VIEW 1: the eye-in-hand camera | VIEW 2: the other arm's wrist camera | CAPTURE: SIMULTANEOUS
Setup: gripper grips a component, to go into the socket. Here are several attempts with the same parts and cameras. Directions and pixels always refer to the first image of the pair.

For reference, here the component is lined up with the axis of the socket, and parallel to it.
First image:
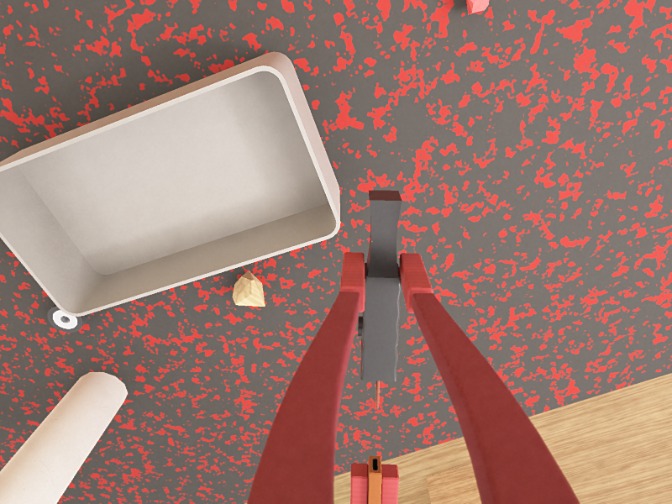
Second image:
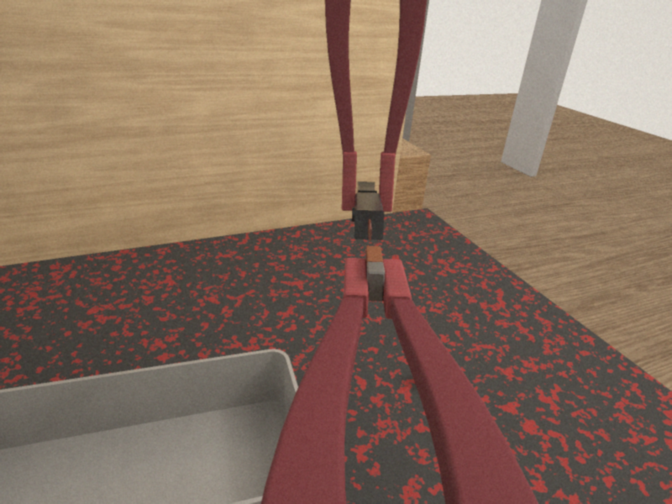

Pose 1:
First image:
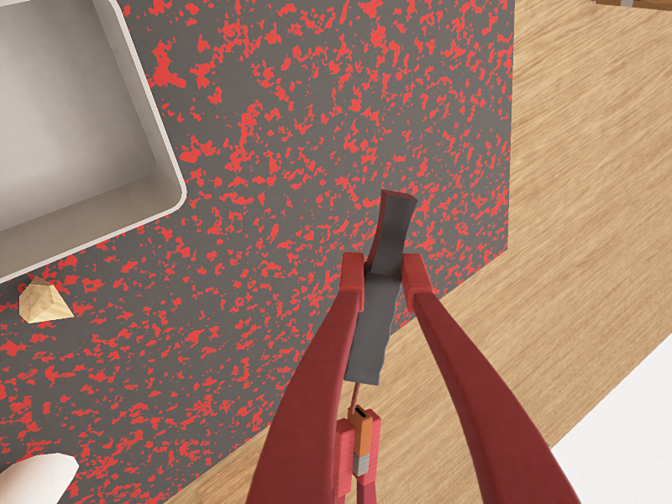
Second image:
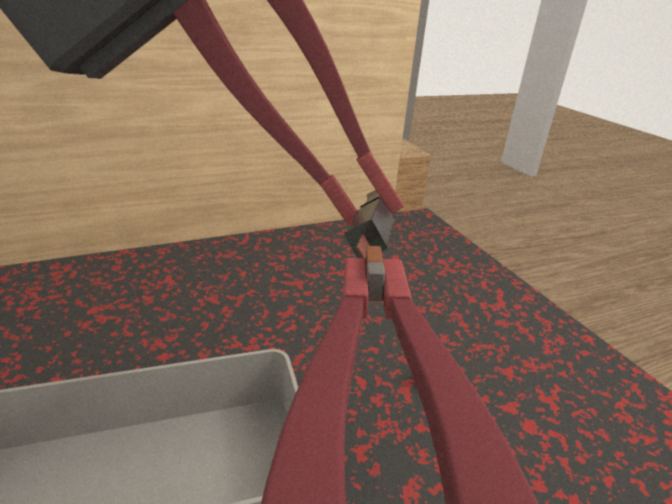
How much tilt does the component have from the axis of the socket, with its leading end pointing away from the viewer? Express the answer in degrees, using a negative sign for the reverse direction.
-4.7
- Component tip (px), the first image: (351, 409)
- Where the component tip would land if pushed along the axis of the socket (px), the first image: (351, 416)

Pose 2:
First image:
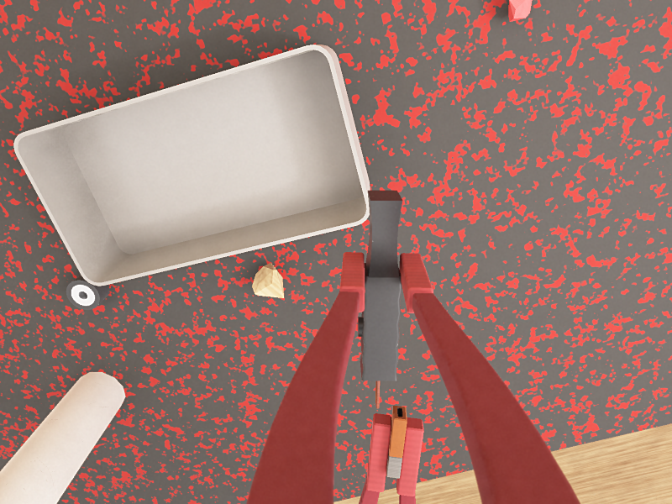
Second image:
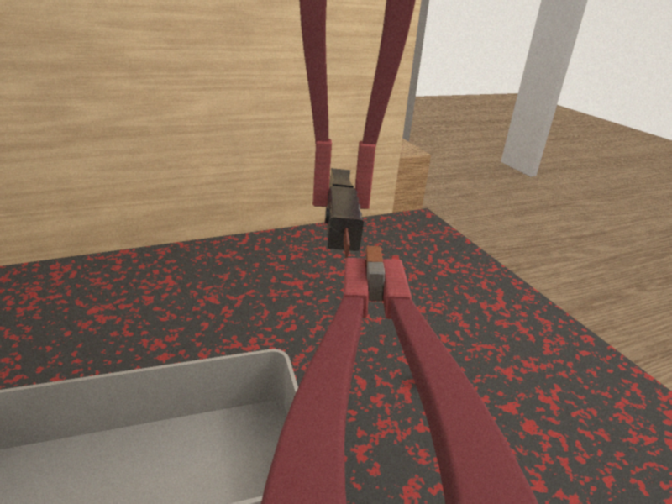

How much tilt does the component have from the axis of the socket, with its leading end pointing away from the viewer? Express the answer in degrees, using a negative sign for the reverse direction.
+7.3
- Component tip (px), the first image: (377, 404)
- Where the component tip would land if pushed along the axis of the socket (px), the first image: (376, 411)

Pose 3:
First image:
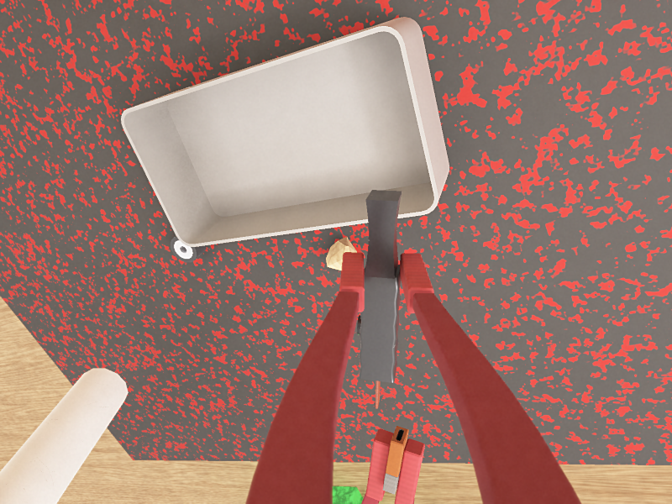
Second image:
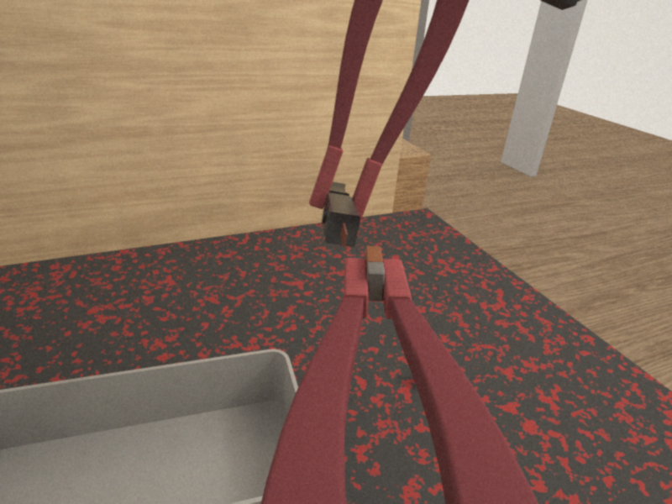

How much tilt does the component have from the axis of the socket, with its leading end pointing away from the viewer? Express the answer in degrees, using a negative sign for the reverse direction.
-0.9
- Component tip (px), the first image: (377, 404)
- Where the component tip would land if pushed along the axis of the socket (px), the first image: (373, 430)
